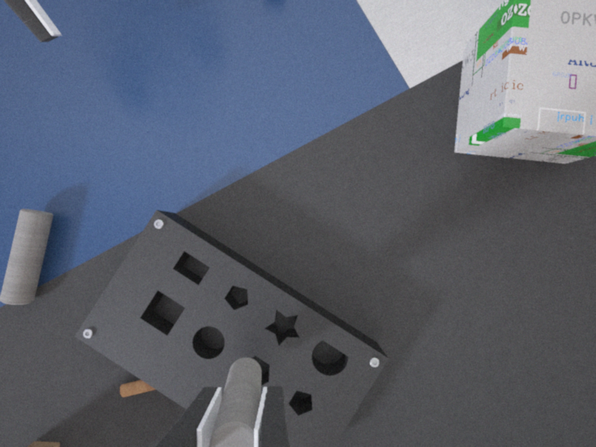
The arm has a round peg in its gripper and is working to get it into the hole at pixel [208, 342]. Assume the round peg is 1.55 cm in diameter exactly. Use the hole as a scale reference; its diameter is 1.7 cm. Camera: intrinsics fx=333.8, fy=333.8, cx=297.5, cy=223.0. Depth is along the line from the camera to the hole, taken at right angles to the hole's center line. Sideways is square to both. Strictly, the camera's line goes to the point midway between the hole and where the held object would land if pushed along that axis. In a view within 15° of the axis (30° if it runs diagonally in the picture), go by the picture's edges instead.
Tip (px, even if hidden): [245, 372]
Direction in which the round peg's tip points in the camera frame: [-0.08, 0.00, 1.00]
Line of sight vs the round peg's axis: 24.3°
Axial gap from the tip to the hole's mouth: 13.5 mm
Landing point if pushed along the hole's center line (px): [249, 361]
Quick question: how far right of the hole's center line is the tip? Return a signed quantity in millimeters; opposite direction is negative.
23.6
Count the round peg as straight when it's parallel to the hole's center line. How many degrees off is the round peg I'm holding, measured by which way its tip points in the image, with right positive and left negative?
-5.3°
